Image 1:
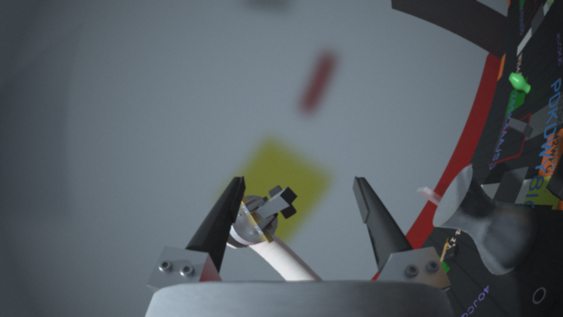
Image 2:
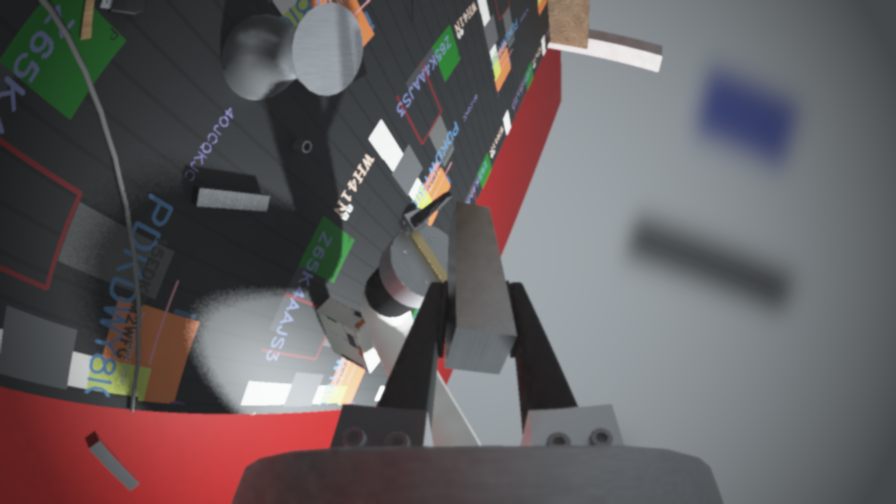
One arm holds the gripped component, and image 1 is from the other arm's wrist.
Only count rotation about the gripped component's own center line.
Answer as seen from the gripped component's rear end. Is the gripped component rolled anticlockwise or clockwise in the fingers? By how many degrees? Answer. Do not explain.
clockwise, 13.4°
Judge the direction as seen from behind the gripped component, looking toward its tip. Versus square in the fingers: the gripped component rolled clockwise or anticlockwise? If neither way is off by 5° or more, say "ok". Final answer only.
clockwise
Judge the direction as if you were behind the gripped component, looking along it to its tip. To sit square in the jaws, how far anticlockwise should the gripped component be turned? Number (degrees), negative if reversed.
13.4
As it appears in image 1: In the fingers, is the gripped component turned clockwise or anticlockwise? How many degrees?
anticlockwise, 13.4°
